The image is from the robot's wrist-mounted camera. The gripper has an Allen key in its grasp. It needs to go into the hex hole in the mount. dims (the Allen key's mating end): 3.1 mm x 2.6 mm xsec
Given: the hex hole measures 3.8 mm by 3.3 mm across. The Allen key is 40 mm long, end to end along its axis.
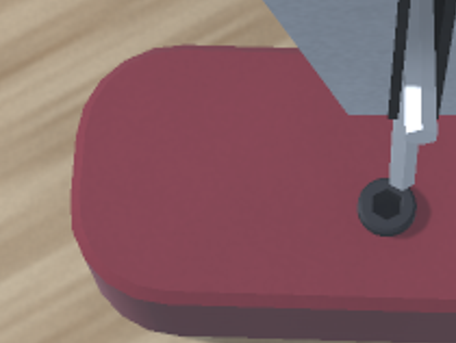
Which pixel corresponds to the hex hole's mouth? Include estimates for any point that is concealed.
(387,204)

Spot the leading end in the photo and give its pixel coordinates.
(401,178)

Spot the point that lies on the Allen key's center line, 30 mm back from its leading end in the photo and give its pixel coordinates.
(413,45)

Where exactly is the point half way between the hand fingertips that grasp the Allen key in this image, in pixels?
(411,61)

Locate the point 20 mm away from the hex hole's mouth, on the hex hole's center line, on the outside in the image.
(393,142)

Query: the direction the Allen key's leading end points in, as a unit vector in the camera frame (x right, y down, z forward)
[0.00, 0.42, 0.91]

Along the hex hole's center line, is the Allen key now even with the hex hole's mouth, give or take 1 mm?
No

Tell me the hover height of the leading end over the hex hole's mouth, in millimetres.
10.4 mm

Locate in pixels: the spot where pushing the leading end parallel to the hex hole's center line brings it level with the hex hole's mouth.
(398,208)

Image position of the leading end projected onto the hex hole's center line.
(390,173)

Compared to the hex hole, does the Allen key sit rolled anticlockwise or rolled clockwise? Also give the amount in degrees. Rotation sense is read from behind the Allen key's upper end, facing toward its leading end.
Anticlockwise, 2°

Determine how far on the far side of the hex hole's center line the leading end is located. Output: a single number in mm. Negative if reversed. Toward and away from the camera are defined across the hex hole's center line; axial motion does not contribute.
-0.4

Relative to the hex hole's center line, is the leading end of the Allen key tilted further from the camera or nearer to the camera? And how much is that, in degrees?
Nearer, 4°

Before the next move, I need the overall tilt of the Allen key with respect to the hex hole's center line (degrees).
5°
